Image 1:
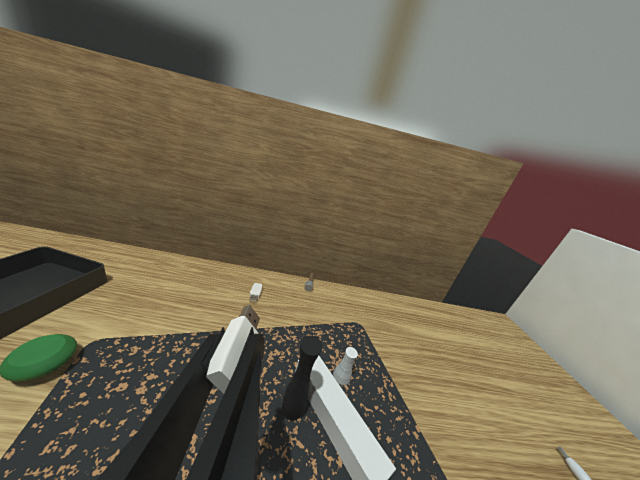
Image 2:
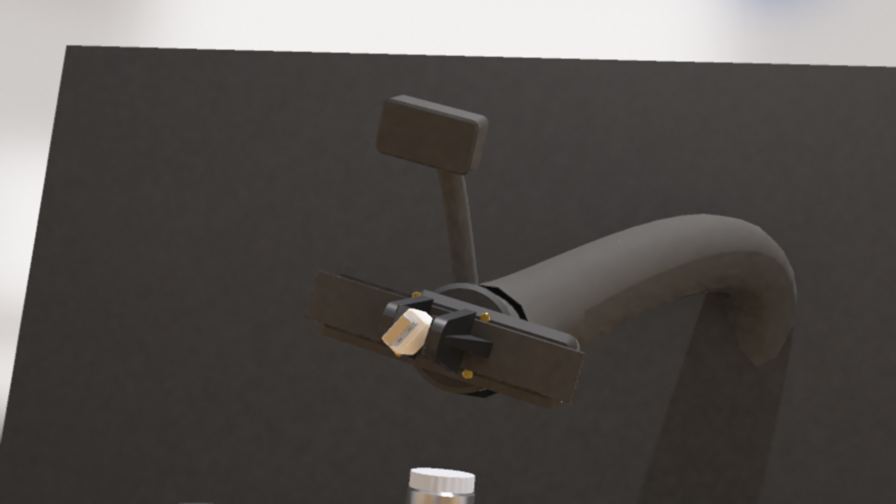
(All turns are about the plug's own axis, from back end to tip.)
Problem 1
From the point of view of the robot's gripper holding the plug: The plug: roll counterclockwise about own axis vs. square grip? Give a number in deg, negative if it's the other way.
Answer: 26
